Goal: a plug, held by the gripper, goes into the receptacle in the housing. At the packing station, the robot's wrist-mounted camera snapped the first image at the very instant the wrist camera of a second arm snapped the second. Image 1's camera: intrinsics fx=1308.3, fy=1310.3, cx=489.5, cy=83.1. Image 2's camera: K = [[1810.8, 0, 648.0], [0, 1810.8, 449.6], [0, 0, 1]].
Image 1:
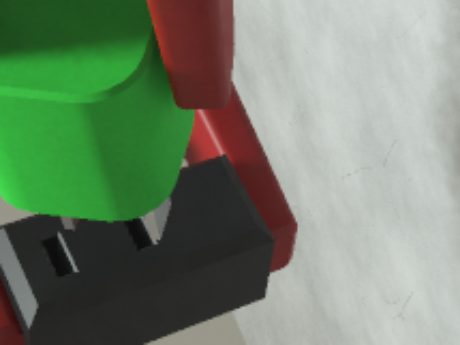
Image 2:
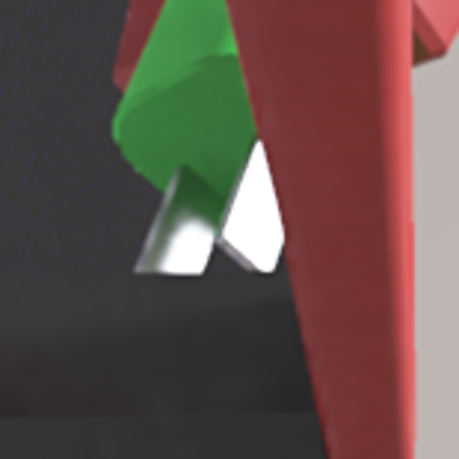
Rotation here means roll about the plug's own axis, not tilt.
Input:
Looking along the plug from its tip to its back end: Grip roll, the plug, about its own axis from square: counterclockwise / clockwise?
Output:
counterclockwise
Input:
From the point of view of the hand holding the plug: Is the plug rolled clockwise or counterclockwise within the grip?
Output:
clockwise
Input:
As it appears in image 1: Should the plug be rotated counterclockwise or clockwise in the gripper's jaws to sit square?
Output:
counterclockwise
